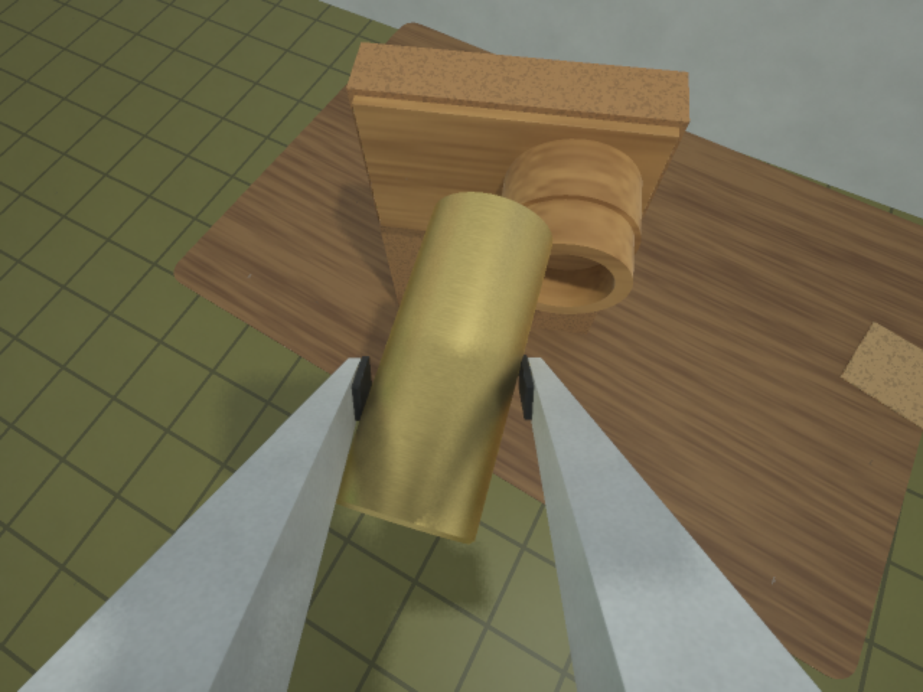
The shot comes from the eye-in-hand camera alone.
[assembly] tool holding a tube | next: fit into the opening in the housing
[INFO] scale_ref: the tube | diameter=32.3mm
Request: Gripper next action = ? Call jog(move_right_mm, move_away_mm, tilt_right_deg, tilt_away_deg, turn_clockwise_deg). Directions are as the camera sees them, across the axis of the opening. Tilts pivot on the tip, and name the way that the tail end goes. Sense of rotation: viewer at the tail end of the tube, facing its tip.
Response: jog(22.0, 36.6, 8, -4, 0)
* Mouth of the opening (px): (562, 282)
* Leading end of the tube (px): (491, 230)
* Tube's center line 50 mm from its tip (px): (436, 412)
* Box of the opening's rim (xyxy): [512, 254, 614, 306]
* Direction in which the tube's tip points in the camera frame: [0.28, -0.91, 0.31]
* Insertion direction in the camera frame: [0.16, -0.90, 0.40]
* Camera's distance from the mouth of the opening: 18.1 cm
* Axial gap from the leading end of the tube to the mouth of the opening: 8.4 mm
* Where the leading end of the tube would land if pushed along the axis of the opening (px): (495, 204)
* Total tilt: 8.8 deg
